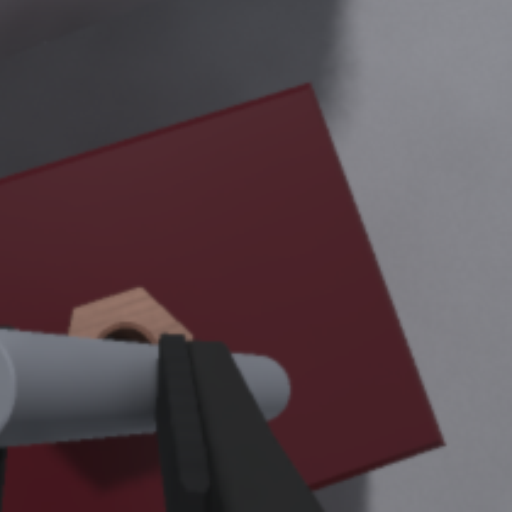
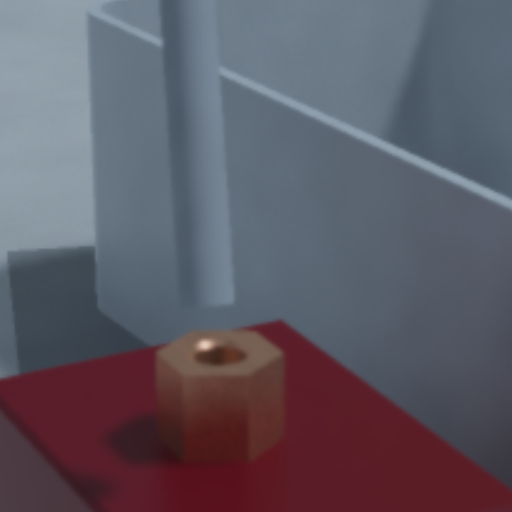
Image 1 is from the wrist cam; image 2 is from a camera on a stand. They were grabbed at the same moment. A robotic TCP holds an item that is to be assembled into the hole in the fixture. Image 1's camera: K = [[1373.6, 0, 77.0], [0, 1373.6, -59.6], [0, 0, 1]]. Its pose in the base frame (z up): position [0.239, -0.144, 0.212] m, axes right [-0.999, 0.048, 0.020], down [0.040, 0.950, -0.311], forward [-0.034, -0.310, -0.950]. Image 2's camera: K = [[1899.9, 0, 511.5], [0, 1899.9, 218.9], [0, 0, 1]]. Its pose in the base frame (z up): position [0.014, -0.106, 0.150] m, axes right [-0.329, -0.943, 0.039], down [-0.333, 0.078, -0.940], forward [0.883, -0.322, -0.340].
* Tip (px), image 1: (258, 388)
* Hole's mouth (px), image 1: (126, 358)
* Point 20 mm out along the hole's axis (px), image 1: (137, 353)
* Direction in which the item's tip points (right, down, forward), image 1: [0.33, 0.29, 0.90]
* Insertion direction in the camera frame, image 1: [-0.02, 0.31, 0.95]
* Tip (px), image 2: (206, 305)
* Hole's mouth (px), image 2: (219, 352)
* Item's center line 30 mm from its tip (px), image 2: (190, 46)
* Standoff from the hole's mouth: 12 mm
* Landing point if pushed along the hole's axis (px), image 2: (208, 398)
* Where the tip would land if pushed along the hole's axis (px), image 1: (243, 388)
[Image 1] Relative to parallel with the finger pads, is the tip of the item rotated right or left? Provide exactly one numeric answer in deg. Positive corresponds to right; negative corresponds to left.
21
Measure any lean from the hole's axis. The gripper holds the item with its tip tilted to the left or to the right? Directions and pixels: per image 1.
The tip is tilted to the right.
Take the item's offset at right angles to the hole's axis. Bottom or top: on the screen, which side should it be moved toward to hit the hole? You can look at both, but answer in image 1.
top
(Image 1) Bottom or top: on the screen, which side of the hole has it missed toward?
bottom
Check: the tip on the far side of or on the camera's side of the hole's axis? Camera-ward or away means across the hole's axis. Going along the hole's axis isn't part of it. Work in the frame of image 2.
Camera's side
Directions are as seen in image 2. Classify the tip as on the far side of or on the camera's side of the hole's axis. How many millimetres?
Camera's side, 13 mm
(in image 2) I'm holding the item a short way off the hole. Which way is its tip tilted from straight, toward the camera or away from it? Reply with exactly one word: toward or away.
toward
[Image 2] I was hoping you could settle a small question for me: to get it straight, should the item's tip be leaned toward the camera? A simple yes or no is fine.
No
